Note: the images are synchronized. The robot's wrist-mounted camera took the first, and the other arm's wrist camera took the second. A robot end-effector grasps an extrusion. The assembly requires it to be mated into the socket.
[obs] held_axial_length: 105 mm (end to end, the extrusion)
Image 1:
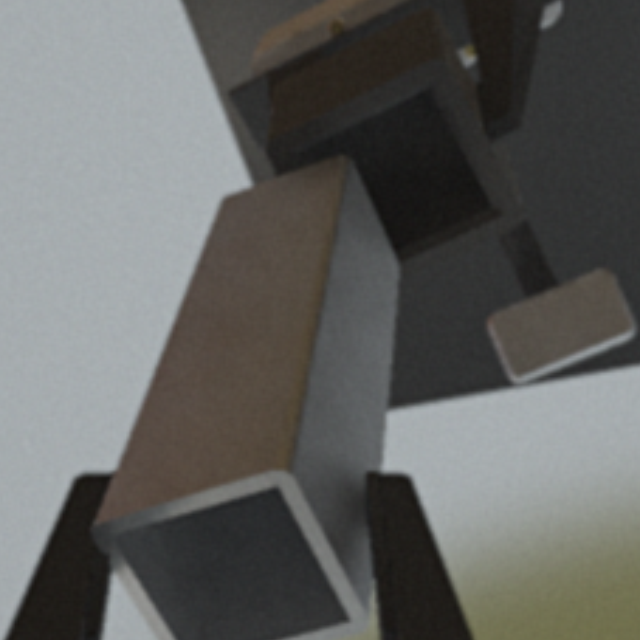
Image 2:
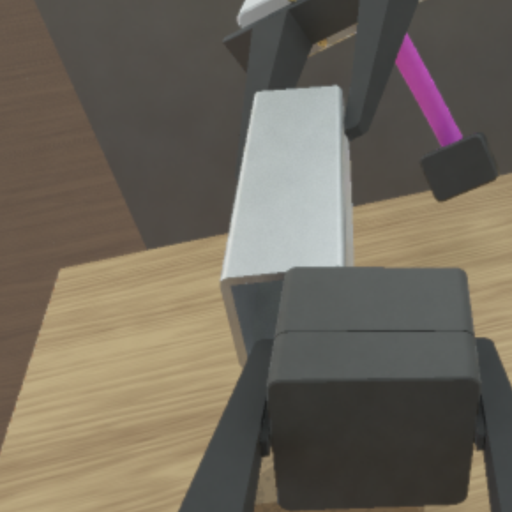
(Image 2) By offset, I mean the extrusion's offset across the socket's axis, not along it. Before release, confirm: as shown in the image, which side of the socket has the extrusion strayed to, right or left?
Left
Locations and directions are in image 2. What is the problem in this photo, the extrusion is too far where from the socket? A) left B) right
A
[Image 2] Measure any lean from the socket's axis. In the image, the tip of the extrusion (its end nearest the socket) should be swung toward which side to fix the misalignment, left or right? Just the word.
left
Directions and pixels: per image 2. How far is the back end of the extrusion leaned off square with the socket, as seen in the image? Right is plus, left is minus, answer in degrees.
-3.1°
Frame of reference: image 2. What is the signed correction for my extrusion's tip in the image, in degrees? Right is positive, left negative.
-3.1°
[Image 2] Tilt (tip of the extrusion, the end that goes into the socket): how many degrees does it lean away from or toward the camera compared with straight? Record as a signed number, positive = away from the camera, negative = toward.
-2.8°
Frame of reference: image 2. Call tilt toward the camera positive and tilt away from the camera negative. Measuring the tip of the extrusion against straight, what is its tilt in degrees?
+2.8°
